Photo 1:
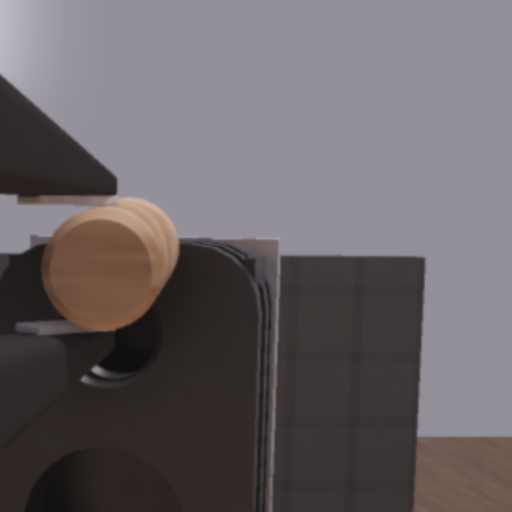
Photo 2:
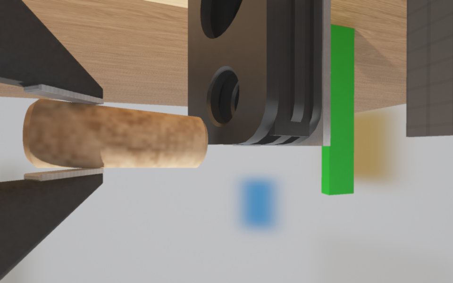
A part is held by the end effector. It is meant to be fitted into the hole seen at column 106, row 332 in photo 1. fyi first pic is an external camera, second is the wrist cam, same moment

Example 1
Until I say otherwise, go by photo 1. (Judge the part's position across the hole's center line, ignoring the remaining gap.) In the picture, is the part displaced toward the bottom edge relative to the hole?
No

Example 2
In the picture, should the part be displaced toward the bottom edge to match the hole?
Yes

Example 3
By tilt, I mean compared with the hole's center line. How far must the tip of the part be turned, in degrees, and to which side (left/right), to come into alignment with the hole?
7 degrees, right

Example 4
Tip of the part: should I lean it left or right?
Right.

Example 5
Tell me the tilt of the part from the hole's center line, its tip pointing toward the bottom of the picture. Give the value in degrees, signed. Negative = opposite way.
-3

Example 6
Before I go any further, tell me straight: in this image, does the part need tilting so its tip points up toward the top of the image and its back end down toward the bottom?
No

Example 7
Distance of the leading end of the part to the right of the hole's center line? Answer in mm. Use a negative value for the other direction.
7.3
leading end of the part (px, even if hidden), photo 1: [129, 247]
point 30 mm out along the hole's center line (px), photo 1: [77, 344]
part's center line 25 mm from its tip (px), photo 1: [119, 255]
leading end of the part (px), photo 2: [199, 142]
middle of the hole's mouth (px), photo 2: [221, 97]
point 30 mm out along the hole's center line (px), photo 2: [158, 86]
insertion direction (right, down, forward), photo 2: [0.82, 0.00, 0.57]
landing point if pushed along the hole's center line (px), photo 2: [213, 142]
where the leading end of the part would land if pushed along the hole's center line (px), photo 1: [135, 246]
